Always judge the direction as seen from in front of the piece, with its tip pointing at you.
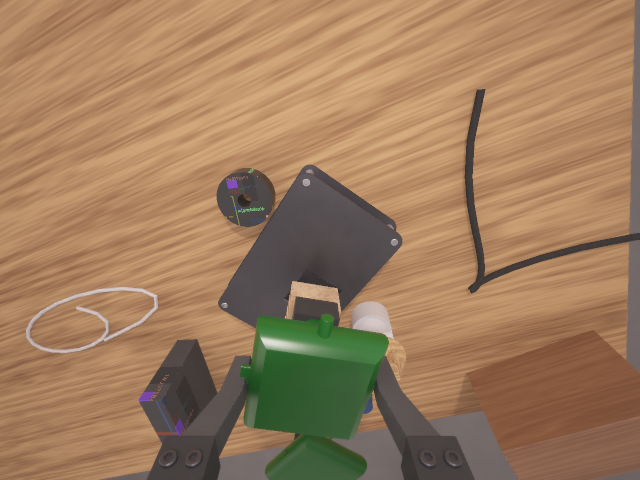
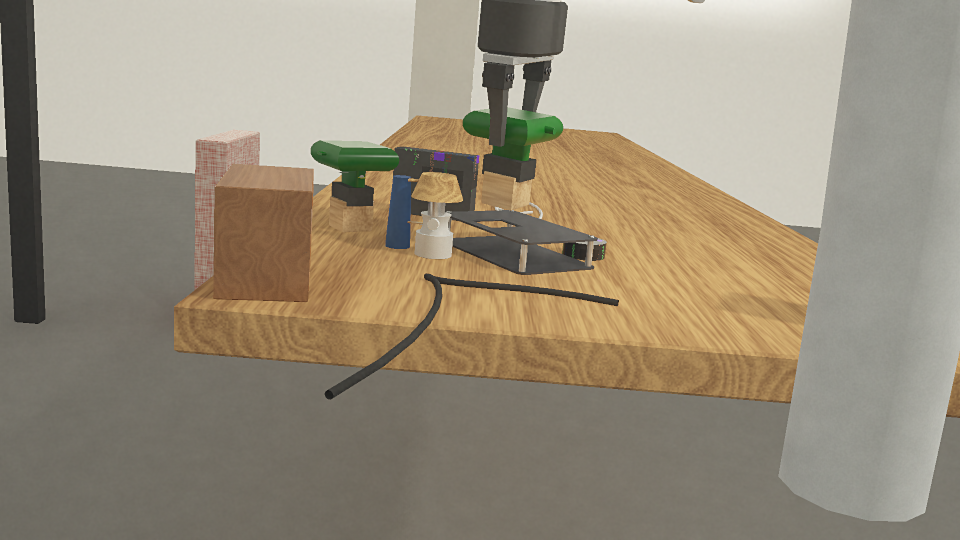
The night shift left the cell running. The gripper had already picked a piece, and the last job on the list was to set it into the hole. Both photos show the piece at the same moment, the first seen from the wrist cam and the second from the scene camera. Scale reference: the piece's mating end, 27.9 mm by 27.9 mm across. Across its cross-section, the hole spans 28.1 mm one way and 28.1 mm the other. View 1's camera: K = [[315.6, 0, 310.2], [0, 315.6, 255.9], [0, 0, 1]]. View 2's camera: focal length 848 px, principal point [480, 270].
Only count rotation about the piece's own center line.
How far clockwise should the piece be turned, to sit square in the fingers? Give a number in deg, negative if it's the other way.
+11
